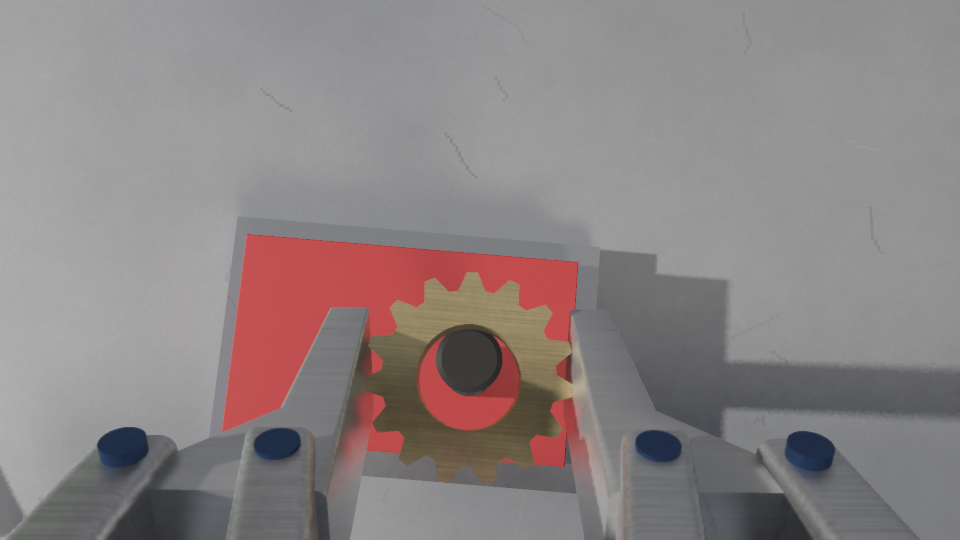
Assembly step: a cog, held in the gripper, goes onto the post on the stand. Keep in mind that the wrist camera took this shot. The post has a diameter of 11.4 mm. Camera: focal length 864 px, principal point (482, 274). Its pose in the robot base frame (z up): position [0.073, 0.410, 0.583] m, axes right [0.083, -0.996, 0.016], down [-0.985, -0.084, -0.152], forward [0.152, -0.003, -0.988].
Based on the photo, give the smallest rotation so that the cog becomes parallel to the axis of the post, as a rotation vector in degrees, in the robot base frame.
[0, 0, 0]
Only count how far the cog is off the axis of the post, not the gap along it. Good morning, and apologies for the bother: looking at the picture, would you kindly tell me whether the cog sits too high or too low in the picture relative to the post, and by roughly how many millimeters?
Too low, by 4 mm
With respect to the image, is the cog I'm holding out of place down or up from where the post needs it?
down
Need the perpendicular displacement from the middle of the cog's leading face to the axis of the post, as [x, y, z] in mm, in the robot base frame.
[4.2, 0.3, 0.0]
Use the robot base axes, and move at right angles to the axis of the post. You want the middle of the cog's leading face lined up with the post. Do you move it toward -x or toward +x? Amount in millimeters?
4 mm +x
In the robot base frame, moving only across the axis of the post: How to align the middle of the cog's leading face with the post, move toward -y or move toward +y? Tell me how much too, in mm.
0 mm
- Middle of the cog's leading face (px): (469, 378)
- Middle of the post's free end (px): (469, 358)
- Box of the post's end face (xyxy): [441, 330, 497, 386]
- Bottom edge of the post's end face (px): (469, 386)
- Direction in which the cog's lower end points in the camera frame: [-0.02, 0.15, 0.99]
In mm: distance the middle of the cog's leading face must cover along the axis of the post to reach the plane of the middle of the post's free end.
Unclear when looking along the axis: probably 19 to 35 mm. A side view would settle it.
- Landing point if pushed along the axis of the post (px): (468, 383)
